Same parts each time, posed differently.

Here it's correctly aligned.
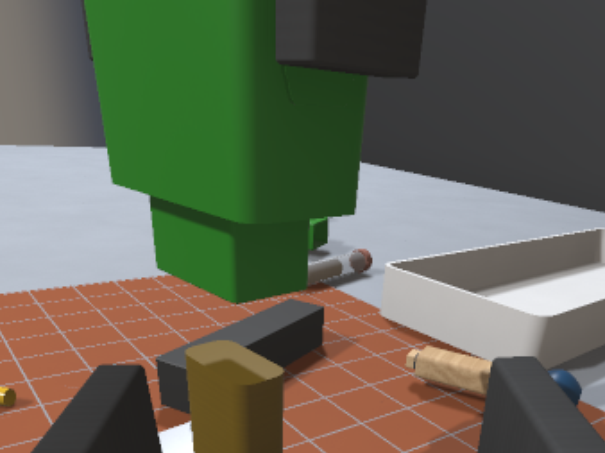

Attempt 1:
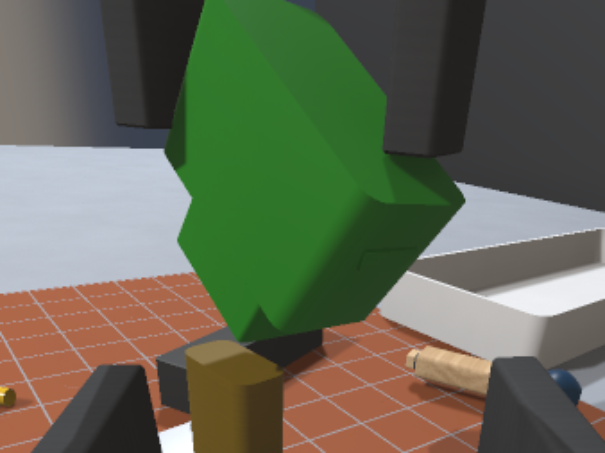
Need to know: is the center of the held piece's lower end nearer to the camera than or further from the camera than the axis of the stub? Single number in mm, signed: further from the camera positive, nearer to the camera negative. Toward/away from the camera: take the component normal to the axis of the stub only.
8

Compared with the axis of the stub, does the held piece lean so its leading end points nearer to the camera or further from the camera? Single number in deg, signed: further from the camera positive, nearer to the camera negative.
27

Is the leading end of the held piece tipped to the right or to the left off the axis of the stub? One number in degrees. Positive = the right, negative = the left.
-22
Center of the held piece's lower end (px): (240, 287)
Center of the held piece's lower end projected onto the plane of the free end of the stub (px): (242, 346)

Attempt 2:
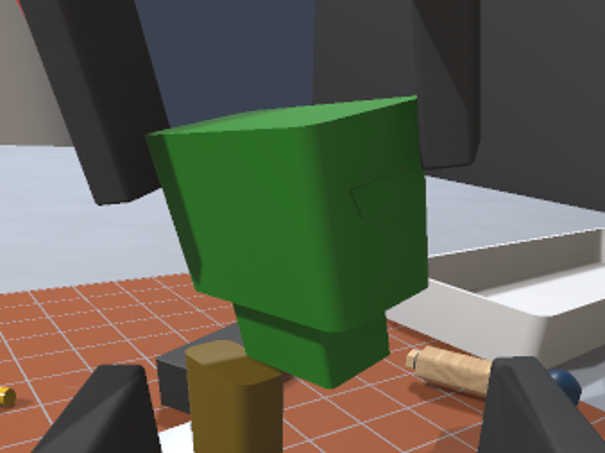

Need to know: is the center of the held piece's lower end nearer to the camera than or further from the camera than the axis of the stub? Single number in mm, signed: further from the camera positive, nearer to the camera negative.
-3

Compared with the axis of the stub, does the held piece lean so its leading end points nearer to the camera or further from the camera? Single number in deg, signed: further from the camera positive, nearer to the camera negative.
2

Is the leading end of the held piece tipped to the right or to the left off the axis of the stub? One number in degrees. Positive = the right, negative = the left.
12
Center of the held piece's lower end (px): (315, 355)
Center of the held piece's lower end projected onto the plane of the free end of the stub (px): (314, 368)

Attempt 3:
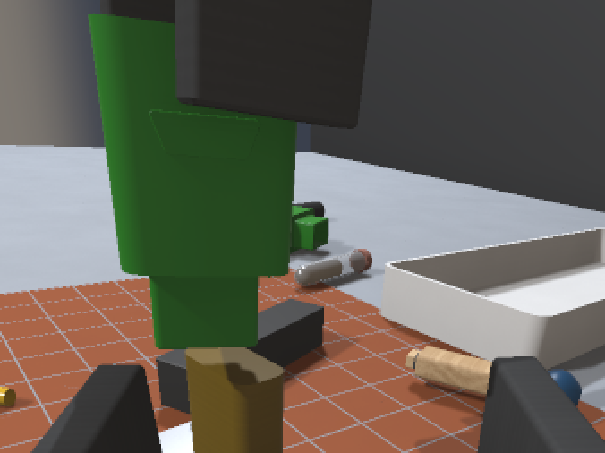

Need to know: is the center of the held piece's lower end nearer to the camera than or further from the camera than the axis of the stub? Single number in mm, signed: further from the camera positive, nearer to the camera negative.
-6

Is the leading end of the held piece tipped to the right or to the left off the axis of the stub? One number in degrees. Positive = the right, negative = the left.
-1
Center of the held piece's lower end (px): (201, 320)
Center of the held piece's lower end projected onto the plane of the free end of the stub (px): (205, 373)

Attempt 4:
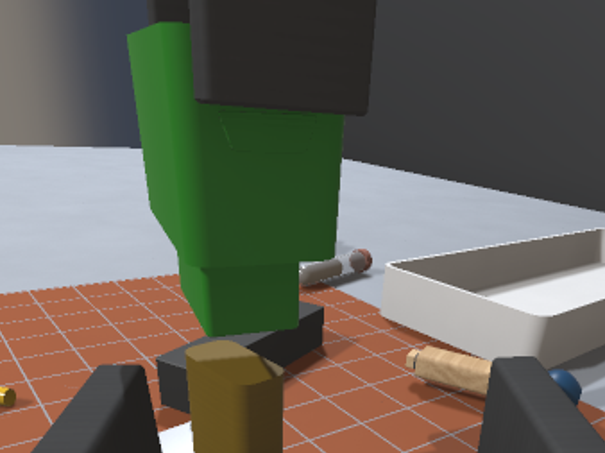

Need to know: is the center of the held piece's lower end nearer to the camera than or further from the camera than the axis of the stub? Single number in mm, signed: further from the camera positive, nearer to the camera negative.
-2

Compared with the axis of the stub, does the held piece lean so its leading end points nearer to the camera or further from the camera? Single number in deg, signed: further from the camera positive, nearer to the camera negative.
2

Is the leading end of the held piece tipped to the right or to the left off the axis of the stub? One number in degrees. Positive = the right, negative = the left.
1
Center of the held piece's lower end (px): (236, 307)
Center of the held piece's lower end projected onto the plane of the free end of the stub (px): (237, 363)

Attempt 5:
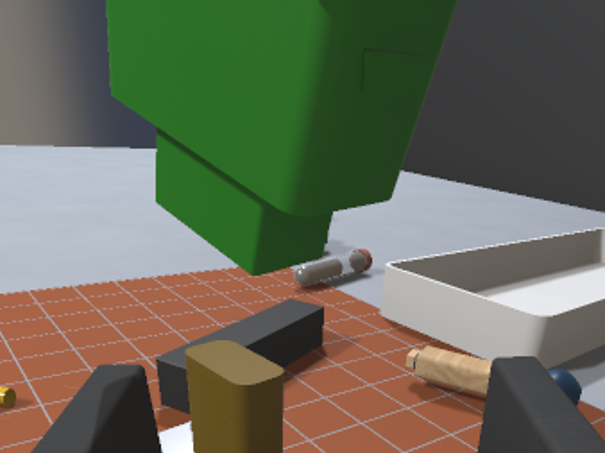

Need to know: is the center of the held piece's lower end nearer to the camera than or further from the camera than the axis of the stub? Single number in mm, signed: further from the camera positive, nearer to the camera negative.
-4

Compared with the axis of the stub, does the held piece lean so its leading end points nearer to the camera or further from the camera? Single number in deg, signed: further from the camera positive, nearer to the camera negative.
15

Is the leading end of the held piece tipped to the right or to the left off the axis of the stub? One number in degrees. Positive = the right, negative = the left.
-8
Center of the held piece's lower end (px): (239, 229)
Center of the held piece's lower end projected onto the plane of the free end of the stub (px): (243, 368)

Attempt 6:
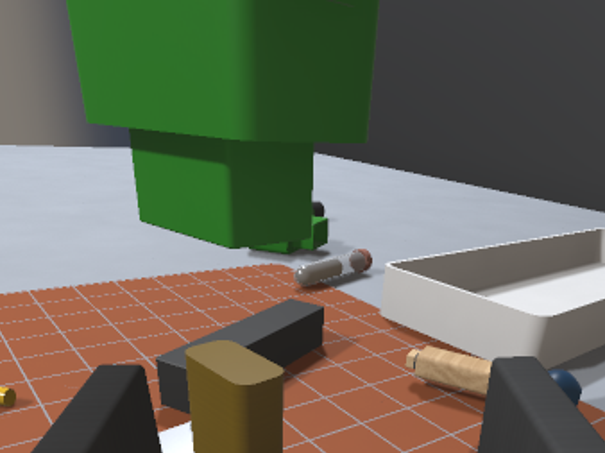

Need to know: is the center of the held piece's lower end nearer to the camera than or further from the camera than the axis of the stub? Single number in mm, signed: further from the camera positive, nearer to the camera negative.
-8

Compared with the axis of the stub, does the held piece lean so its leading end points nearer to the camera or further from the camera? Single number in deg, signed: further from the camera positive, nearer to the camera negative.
-1

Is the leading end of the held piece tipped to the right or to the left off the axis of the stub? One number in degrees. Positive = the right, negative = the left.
0
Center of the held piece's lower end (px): (223, 229)
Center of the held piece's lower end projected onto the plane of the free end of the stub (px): (229, 376)

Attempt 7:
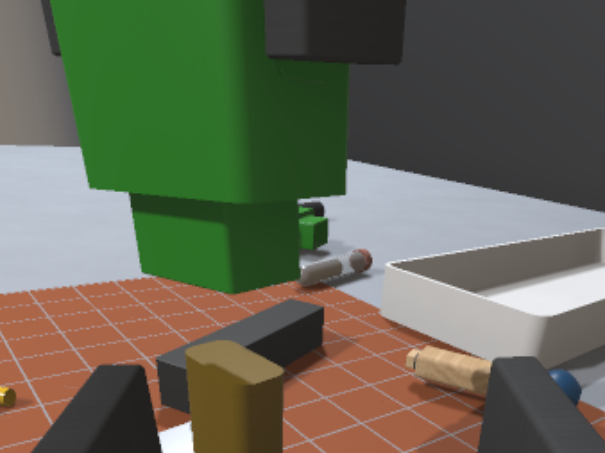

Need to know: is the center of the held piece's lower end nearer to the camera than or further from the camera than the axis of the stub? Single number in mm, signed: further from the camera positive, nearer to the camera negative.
-2

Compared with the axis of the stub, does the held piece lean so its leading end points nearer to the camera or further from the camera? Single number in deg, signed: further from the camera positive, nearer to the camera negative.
-4

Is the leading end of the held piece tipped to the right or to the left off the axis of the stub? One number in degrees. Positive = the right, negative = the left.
3
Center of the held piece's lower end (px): (219, 275)
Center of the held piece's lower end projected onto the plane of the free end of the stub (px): (223, 364)
